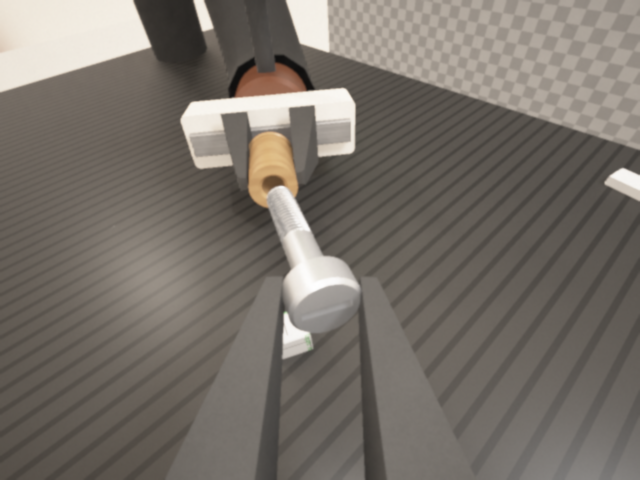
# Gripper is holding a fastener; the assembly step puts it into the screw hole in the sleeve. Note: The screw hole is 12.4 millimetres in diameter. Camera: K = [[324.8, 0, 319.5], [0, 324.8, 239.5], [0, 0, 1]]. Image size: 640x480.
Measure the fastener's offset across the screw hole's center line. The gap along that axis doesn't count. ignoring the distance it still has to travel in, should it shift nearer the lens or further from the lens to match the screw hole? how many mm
further from the lens, 11.5 mm

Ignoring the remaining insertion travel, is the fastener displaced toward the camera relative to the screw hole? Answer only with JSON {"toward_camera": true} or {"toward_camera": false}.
{"toward_camera": true}

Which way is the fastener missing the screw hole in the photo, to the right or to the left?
It's missing it to the right.

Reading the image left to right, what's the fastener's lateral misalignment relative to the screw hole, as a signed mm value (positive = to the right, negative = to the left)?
+2.4 mm

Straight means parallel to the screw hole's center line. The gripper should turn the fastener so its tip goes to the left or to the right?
So the tip goes to the right.

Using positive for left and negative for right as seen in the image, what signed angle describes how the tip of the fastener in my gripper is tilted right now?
9°
